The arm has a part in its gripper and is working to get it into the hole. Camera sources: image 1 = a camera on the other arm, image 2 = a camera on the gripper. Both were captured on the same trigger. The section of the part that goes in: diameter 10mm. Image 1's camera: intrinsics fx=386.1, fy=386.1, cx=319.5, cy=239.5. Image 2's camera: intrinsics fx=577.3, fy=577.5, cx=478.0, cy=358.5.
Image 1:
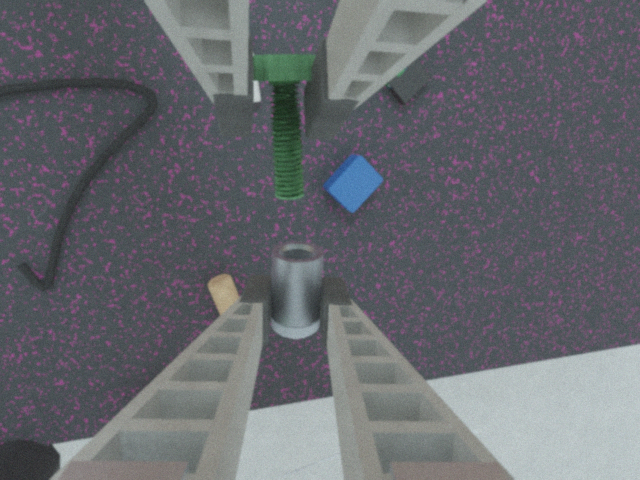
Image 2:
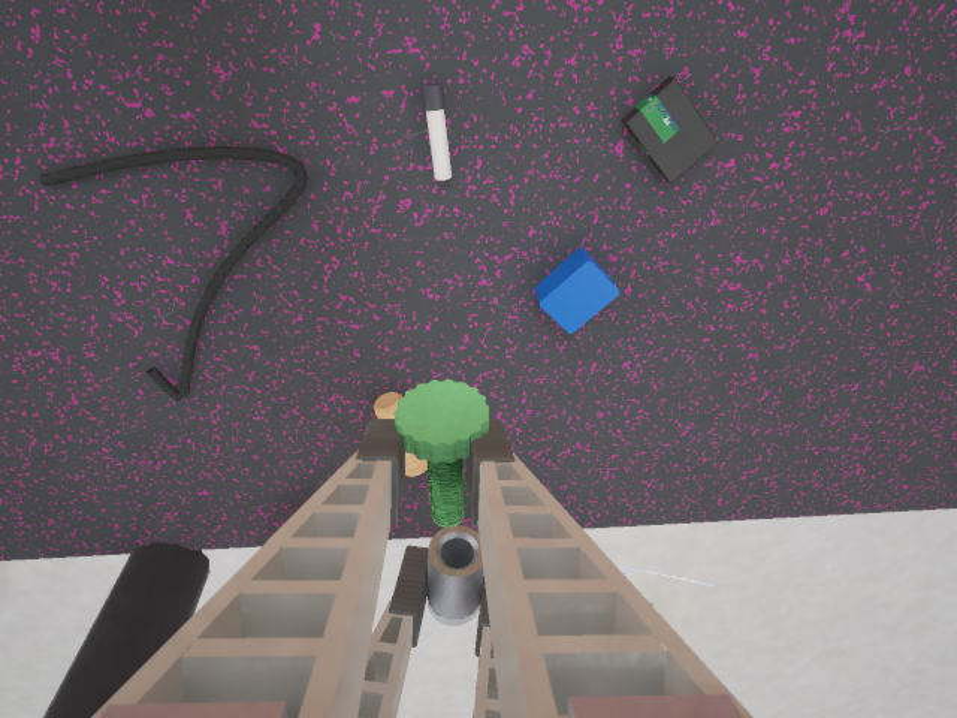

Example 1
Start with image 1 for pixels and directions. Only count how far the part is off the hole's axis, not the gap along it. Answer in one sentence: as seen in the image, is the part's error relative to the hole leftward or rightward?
Its error is leftward.
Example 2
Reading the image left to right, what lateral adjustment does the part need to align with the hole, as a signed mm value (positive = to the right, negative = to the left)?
+3.5 mm
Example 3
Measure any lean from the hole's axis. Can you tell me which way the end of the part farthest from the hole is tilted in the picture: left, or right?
Left
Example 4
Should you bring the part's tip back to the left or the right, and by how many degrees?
The left, 4°
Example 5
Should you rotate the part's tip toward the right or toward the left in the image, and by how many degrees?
Toward the left, 4°
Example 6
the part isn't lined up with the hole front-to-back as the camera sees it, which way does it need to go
back, away from the camera
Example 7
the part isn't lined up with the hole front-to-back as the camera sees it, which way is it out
forward, toward the camera
